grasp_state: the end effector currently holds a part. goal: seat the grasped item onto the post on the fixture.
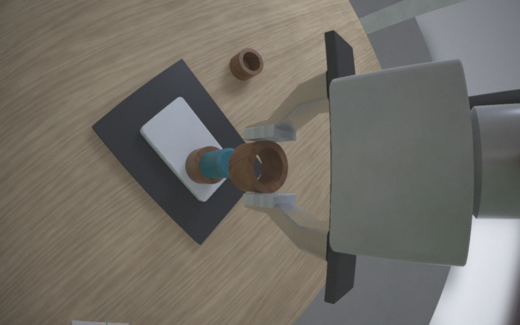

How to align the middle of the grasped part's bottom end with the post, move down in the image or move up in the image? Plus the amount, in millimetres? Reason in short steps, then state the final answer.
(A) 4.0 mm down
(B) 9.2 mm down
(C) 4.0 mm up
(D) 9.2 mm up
Leading end at (248, 167), post at (231, 162)
Gap along the axis ≈ 19.9 mm
Pushed straight on, it lands at (233, 168)
Its miss has a component of 5.7 px down in the image
Scale that way ≈ 1.41 px/mm
Offset = 5.7 / 1.41 = 4.0 mm
Answer: C
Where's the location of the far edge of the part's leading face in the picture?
(267, 165)
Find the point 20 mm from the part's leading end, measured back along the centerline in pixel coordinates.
(268, 166)
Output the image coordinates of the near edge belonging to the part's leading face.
(228, 169)
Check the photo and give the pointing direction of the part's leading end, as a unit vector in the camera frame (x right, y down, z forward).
[-0.62, 0.03, 0.79]
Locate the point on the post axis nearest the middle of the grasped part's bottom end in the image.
(247, 161)
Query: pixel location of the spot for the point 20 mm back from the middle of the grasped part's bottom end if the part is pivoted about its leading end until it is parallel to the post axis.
(267, 166)
